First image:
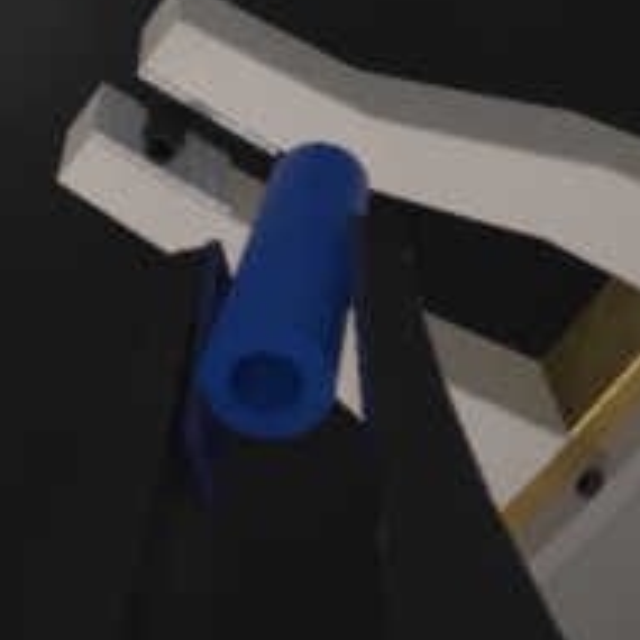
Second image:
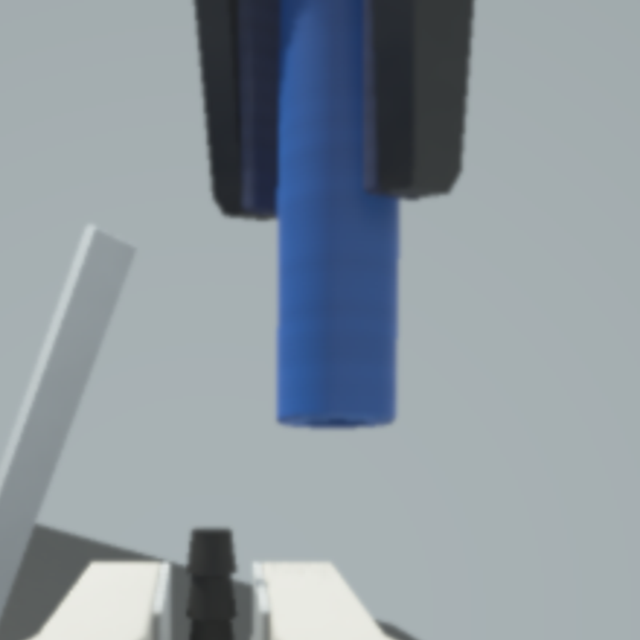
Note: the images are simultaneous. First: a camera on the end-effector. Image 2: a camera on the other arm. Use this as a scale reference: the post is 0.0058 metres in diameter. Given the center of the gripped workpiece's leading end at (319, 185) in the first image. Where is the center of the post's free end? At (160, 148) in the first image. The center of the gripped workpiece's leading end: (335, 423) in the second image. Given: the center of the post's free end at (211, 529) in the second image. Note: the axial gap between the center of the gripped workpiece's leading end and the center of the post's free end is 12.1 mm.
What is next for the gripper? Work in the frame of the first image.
Swing the gripped workpiece's tail end 6° right and 4° away from the camera, pivoting on its leading end. Move the gripped workpiece 19.6 mm left and 3.3 mm away from the camera. Then slide it straight on.
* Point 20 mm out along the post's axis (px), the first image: (141, 218)
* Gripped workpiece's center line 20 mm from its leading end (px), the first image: (301, 253)
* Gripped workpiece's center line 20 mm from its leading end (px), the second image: (338, 210)
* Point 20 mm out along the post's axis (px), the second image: (211, 347)
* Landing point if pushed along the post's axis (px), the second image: (333, 548)
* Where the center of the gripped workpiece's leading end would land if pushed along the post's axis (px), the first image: (318, 145)

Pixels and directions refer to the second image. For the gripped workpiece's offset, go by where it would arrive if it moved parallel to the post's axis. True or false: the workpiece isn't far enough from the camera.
True

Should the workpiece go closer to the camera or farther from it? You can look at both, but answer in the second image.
Farther
